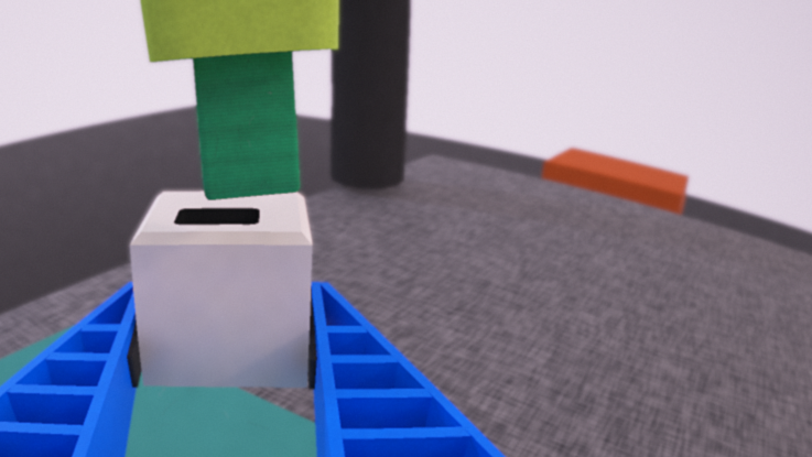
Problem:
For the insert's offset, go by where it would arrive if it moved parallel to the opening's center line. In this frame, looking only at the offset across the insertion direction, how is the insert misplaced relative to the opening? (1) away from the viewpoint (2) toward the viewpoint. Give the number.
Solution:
2
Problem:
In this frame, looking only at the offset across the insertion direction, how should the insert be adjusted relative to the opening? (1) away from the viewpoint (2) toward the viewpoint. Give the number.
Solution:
1
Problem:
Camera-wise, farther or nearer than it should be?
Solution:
Nearer
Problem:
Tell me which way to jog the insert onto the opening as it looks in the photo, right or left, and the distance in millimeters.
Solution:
Left, 6 millimeters
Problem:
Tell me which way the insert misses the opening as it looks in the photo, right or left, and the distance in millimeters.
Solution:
Right, 6 millimeters
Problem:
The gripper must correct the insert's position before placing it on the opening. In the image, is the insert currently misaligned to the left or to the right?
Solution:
To the right
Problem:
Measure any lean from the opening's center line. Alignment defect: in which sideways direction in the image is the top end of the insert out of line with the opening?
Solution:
Left
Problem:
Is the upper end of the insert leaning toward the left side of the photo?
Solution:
Yes
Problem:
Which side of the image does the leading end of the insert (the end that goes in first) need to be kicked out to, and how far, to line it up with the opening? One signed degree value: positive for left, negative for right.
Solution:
4°
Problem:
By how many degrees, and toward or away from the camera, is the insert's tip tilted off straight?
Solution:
4 degrees, toward the camera.
